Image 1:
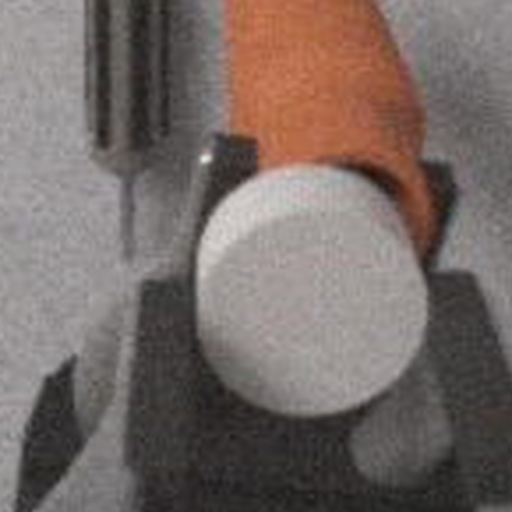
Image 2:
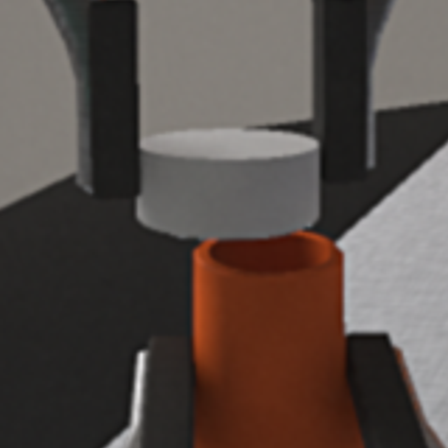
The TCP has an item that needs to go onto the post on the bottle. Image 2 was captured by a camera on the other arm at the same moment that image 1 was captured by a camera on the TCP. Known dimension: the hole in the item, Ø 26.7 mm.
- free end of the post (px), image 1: (349, 224)
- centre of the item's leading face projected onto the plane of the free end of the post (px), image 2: (228, 256)
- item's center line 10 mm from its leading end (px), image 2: (228, 154)
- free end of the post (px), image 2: (269, 250)
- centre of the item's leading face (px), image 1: (303, 261)
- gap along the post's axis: 6.9 mm
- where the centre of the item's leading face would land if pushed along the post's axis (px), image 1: (299, 232)
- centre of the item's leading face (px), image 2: (228, 214)
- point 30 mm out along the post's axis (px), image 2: (267, 73)
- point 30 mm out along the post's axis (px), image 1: (382, 370)
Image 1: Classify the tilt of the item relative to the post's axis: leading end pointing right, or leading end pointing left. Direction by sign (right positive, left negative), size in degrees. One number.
-1
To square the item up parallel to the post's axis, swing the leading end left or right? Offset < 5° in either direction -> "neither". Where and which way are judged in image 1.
neither
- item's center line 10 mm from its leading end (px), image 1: (311, 305)
